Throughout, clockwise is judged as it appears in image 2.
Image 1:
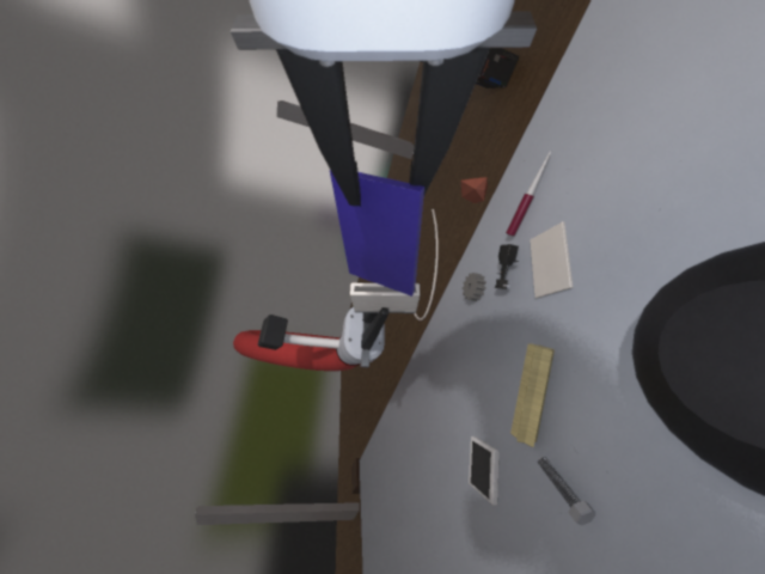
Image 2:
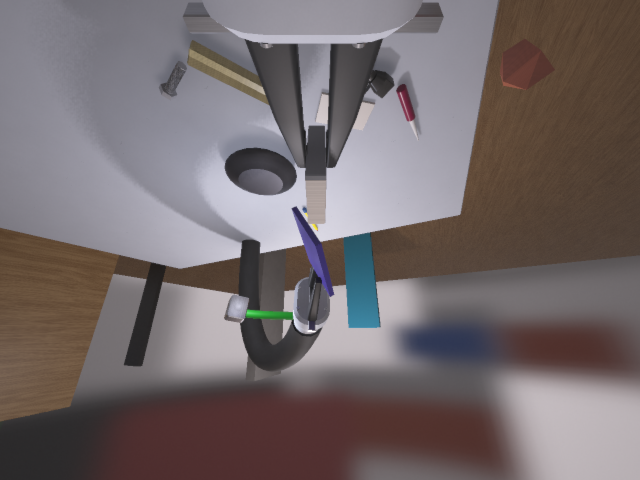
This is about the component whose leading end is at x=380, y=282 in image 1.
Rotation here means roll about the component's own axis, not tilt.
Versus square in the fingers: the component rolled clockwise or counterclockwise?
Counterclockwise
